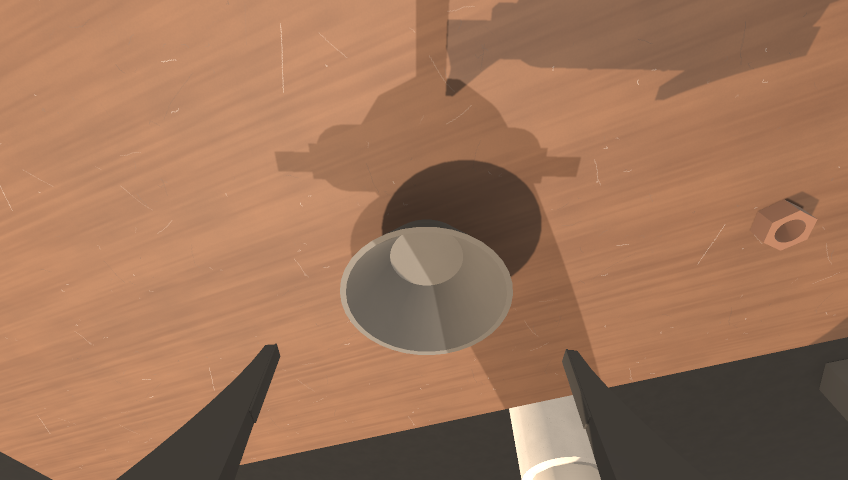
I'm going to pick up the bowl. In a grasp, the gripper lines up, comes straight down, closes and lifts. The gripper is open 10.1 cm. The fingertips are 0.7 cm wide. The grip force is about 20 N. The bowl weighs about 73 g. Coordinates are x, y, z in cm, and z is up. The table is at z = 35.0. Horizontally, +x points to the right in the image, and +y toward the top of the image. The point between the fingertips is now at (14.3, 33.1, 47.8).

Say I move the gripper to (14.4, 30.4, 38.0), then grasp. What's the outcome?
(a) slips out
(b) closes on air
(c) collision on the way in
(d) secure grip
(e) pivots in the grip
d

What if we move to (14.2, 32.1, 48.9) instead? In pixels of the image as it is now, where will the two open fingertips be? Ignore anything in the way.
(275, 395) and (566, 400)

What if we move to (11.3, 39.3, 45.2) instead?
(170, 157) and (486, 163)

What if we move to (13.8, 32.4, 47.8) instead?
(270, 363) and (547, 368)

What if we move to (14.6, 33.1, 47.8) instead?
(287, 350) and (572, 355)

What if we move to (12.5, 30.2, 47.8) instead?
(251, 399) and (505, 404)

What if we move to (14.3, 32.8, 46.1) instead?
(293, 321) and (550, 325)

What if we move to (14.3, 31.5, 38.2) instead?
(335, 235) and (512, 239)
